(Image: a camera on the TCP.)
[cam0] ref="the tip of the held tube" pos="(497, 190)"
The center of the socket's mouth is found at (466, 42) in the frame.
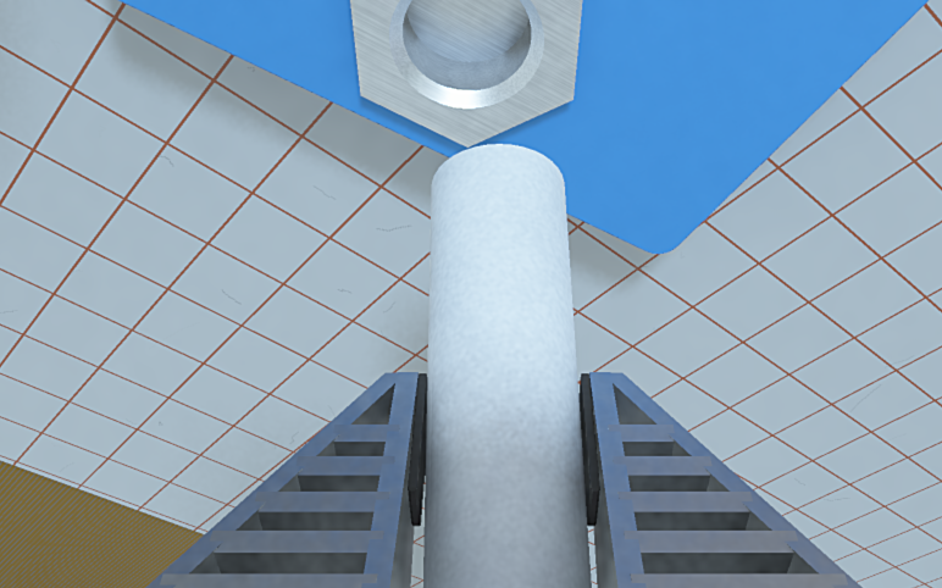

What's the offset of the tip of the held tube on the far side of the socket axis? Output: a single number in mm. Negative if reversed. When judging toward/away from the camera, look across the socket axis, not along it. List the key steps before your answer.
Tip at (497, 190), socket at (466, 42)
Gap along the axis ≈ 35.3 mm
Pushed straight in, it lands at (498, 41)
Its miss has a component of 1.7 px toward the camera
Scale that way ≈ 5.76 px/mm
Offset = 1.7 / 5.76 = 0.3 mm
Answer: -0.3

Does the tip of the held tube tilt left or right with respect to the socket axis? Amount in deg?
left, 2 degrees

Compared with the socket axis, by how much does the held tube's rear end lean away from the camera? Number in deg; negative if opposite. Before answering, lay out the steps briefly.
If it were straight, the held tube would be seen about 40° from end-on
It's seen about 50° from end-on
Its rear end leans 50 - 40 = 10° away from the camera, so its tip points toward the camera
Answer: 10
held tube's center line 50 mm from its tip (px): (506, 557)
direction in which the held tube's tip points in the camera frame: [-0.02, -0.87, 0.49]
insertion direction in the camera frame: [0.00, -0.77, 0.64]
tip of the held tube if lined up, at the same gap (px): (460, 190)
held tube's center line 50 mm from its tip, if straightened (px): (495, 521)
